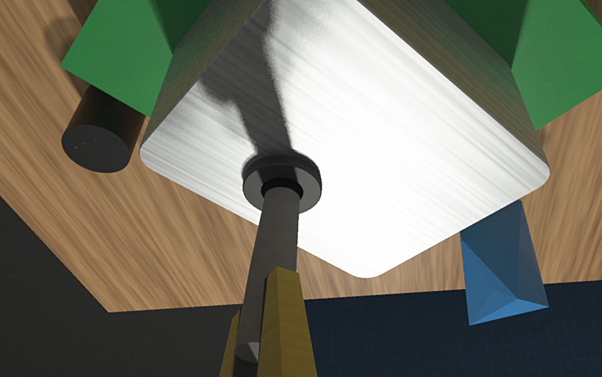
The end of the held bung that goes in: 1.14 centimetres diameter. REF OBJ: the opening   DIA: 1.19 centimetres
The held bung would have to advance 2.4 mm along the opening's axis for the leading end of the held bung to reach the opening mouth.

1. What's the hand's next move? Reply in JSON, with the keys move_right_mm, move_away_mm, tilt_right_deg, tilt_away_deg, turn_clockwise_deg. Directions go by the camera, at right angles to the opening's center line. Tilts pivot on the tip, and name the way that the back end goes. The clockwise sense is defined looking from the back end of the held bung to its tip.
{"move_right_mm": -0.2, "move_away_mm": 0.0, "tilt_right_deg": 2, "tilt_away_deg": -2, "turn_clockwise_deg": 0}
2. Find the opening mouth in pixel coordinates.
(282, 191)
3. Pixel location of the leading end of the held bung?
(282, 198)
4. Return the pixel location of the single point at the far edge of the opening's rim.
(280, 205)
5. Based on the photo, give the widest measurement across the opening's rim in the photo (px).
43 px
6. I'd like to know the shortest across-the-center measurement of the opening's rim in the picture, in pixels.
28 px
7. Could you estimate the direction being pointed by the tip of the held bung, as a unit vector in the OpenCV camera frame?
[0.07, -0.76, 0.65]
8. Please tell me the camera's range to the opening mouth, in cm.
14.3 cm
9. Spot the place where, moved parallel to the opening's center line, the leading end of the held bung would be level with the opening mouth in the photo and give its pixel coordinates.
(282, 192)
